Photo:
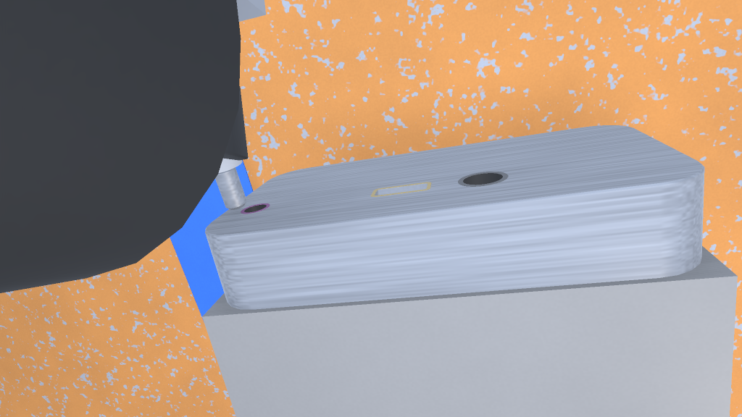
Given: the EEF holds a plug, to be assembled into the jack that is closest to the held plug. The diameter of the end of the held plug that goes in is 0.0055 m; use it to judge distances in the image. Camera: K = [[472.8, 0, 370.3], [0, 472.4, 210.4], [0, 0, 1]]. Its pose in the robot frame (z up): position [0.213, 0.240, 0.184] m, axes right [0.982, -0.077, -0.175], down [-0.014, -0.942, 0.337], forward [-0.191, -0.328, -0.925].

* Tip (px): (237, 206)
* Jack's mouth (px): (255, 208)
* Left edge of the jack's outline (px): (244, 211)
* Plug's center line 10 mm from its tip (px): (224, 170)
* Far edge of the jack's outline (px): (254, 205)
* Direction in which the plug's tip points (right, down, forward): [0.20, 0.89, 0.41]
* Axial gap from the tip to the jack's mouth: 1.6 mm
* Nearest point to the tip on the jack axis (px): (253, 202)

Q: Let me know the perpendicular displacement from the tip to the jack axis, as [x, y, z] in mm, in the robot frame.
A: [4.0, 0.4, -1.4]

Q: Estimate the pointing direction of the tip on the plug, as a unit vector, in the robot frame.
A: [0.11, -0.99, -0.11]

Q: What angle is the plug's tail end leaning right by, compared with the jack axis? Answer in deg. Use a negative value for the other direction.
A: -3

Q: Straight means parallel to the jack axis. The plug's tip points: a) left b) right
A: b
